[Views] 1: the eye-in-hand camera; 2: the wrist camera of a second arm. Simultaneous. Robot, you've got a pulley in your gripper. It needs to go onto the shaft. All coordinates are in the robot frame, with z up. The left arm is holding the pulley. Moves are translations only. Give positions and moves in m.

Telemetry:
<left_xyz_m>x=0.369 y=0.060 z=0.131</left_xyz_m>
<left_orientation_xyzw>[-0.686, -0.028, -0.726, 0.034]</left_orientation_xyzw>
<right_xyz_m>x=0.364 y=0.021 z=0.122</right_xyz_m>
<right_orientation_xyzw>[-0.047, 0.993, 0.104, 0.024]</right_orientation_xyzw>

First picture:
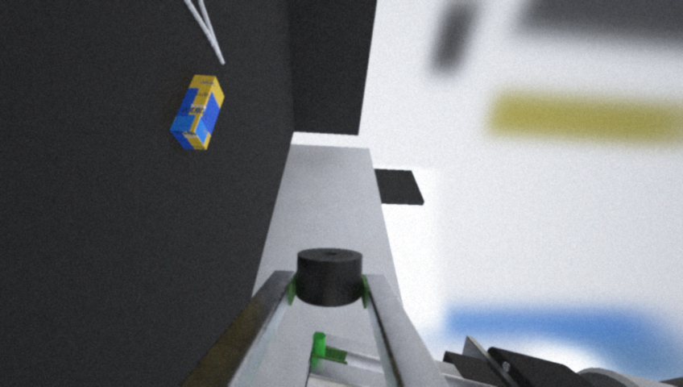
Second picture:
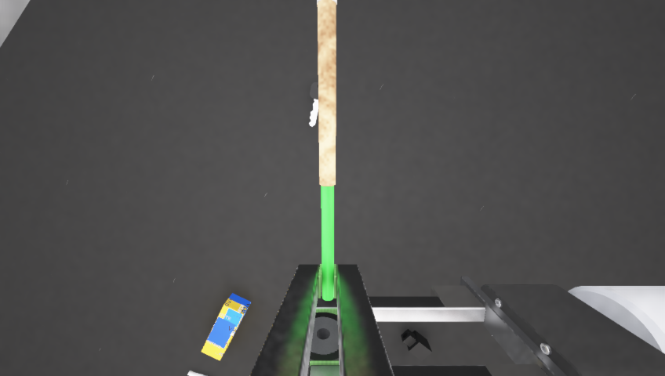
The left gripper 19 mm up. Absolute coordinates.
x=0.369 y=0.060 z=0.150
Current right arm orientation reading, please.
[-0.047, 0.993, 0.104, 0.024]
